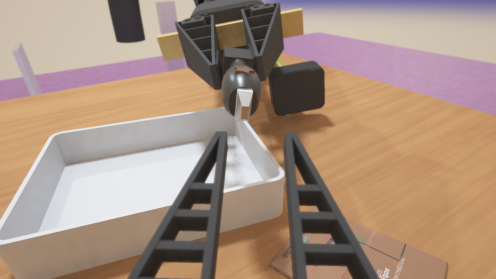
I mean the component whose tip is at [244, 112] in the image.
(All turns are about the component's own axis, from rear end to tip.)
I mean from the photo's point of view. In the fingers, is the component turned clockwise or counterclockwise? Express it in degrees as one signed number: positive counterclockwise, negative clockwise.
-16
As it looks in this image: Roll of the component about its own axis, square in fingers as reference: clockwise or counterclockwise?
Clockwise
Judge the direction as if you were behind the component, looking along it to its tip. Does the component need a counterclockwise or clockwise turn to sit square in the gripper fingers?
Clockwise
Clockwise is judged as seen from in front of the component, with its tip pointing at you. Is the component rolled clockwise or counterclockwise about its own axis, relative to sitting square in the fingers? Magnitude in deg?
Clockwise, 16 degrees
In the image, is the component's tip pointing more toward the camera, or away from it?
Toward
